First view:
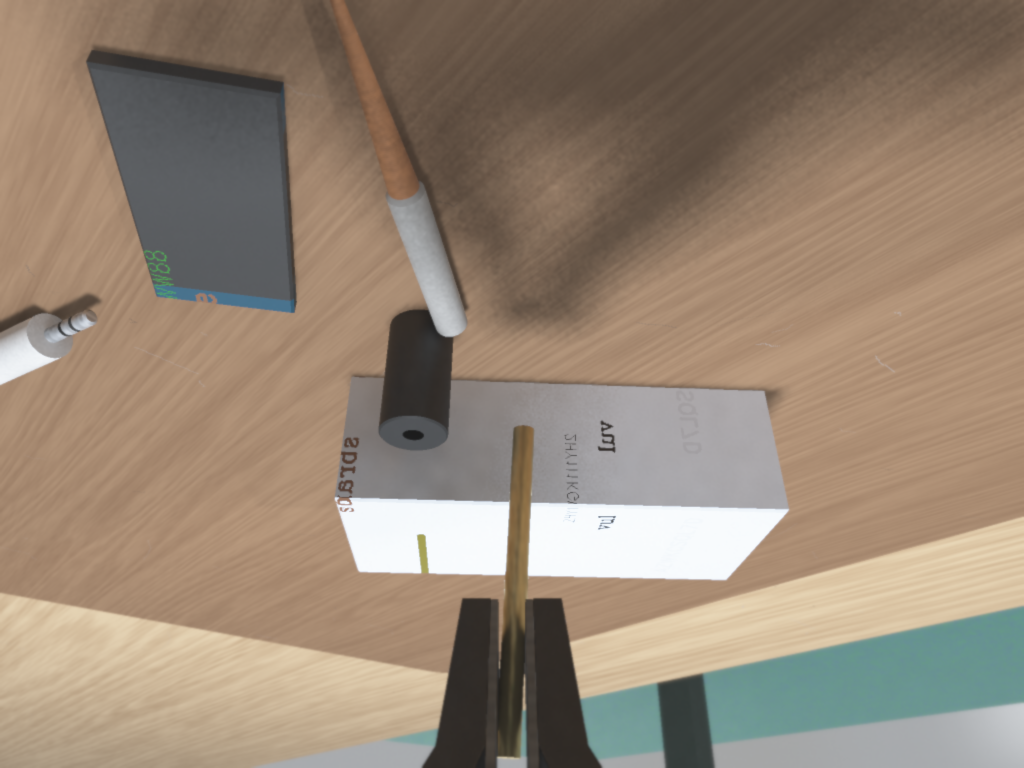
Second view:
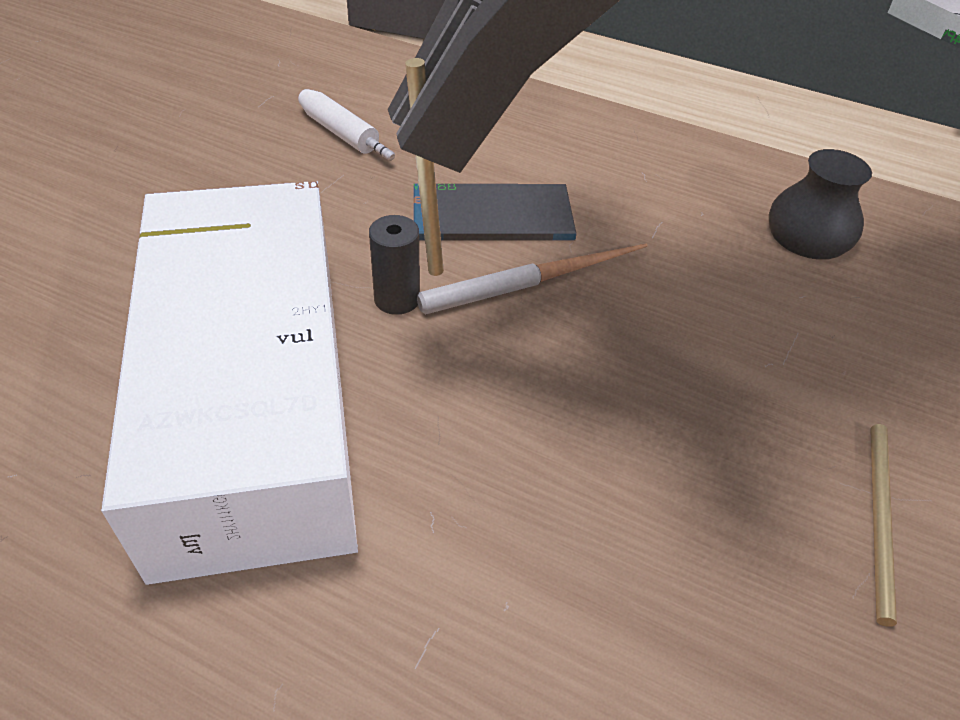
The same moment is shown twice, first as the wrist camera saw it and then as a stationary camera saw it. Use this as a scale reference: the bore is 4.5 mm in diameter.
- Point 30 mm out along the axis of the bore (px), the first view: [401, 576]
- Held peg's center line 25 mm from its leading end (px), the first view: [517, 554]
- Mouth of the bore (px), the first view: [413, 435]
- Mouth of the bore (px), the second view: [393, 229]
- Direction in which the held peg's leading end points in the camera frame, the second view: [0.04, 0.69, 0.73]
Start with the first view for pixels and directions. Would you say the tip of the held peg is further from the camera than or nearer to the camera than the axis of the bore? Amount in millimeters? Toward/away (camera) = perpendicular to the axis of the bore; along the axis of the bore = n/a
9 mm nearer
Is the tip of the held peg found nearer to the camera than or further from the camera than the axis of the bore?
Nearer
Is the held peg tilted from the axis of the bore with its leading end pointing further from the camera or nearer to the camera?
Nearer
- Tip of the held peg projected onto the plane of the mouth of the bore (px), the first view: [523, 417]
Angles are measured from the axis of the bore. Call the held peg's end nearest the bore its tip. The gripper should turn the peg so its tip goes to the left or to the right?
So the tip goes to the left.
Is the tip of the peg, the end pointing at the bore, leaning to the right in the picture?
Yes
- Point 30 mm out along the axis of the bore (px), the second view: [389, 138]
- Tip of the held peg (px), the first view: [523, 429]
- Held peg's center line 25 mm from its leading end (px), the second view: [428, 192]
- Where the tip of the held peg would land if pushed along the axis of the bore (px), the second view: [436, 278]
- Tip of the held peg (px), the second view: [436, 270]
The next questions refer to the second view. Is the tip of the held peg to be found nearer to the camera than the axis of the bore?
Yes
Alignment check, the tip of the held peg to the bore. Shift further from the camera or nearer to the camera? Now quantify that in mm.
21 mm further
